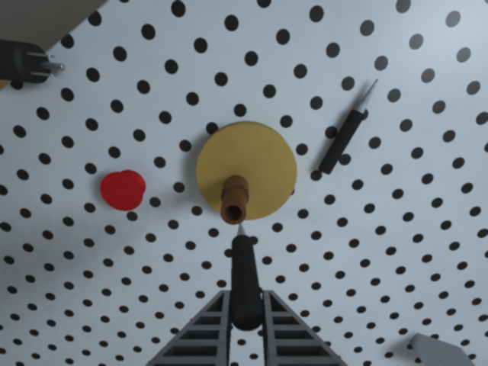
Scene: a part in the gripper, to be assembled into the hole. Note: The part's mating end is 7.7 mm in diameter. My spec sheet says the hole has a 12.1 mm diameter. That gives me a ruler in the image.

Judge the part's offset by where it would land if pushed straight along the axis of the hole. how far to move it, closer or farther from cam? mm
closer, 3.2 mm
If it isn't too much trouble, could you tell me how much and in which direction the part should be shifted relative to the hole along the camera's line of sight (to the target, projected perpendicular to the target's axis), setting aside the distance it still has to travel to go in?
3.2 mm toward the camera
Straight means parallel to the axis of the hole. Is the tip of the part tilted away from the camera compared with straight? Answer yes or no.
yes
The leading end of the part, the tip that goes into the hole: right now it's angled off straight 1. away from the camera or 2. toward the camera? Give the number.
1
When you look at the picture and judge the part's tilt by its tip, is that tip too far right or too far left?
The tip is too far left.
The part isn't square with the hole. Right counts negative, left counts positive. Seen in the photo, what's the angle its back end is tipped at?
-3°
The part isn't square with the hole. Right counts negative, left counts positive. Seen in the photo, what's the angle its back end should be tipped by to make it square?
3°
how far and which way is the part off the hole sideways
5.3 mm right
